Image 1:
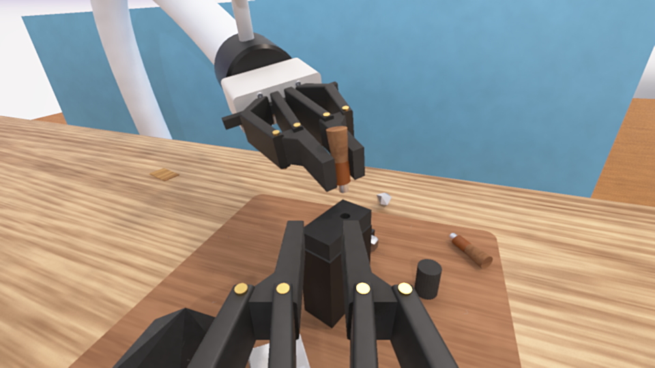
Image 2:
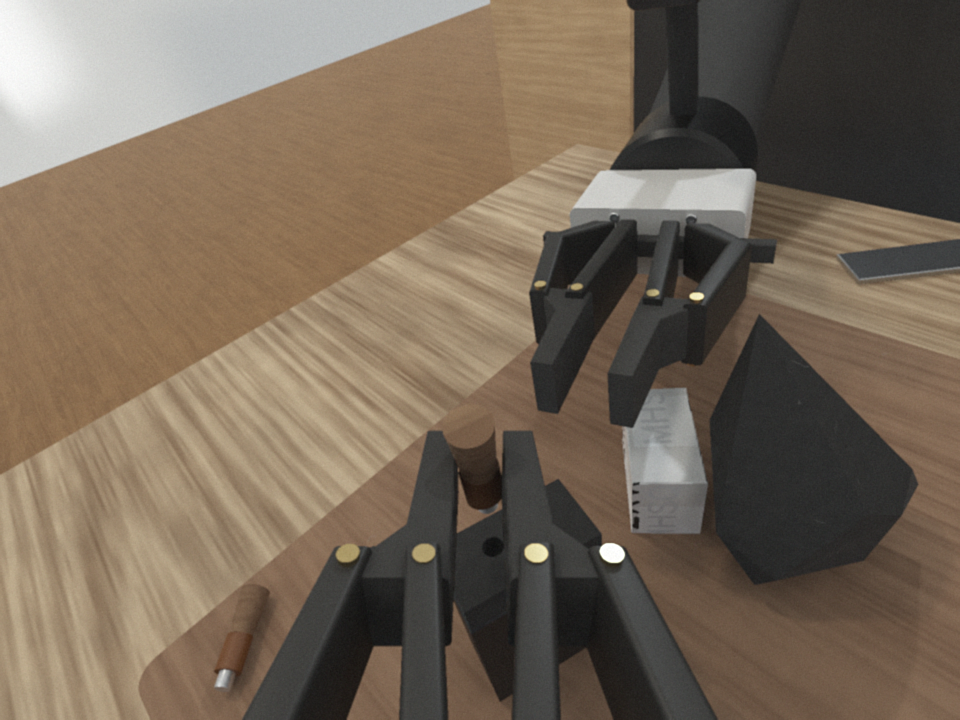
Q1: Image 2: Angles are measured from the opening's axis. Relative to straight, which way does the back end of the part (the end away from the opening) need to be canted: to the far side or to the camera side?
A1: Far side
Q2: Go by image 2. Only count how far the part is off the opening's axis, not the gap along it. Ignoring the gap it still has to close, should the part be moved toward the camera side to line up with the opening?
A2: Yes
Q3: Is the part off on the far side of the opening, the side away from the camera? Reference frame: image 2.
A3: Yes
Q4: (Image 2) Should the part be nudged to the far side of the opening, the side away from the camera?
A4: No
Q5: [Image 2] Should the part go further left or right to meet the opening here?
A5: left
